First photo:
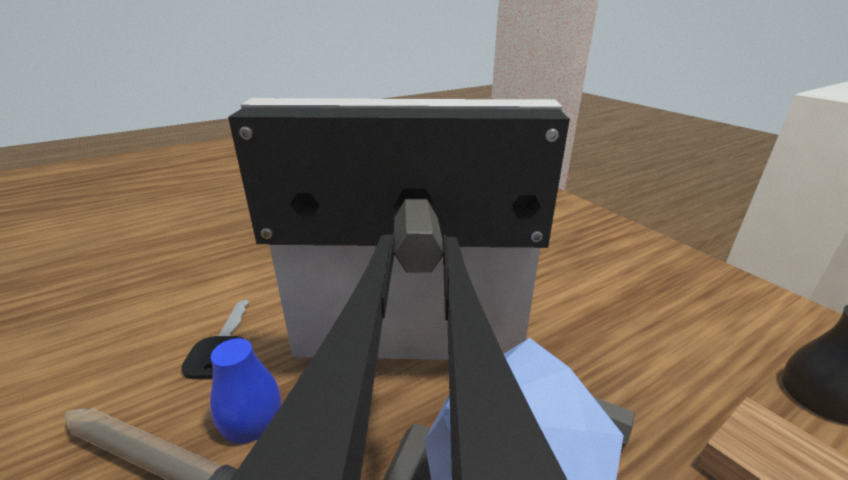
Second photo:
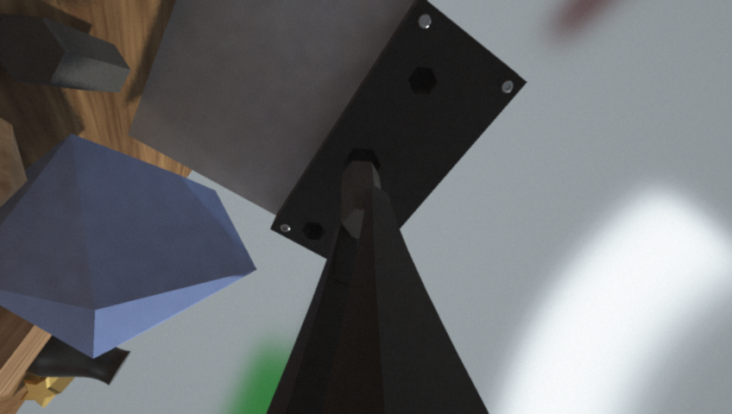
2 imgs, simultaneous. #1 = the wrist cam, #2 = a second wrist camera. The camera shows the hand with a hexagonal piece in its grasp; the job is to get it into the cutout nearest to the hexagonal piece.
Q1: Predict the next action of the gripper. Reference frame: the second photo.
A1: Swing the hexagonal piece's rear end 4° to the left and 7° toward the viewer, pivoting on its tip. Move the hexagonal piece 0.7 mm toward the viewer. Then guide it straight in.
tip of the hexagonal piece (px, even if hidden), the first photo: (415, 216)
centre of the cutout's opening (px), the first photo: (414, 205)
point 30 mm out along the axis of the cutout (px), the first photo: (411, 246)
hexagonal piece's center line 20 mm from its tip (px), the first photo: (417, 237)
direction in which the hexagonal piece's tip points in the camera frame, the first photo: [-0.05, -0.39, 0.92]
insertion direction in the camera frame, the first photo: [0.02, -0.50, 0.87]
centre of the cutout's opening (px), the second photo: (362, 164)
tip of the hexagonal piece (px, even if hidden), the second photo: (360, 174)
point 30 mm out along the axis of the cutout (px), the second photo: (359, 197)
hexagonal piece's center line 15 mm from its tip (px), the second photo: (361, 195)
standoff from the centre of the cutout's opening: 9.1 mm
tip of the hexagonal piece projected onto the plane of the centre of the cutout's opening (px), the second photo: (361, 165)
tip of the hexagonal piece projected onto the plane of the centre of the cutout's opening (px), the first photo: (416, 206)
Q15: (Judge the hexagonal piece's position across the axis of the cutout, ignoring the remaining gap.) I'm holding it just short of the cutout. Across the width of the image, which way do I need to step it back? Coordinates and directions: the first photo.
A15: To the left.
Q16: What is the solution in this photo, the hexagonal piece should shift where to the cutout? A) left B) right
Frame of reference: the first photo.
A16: A
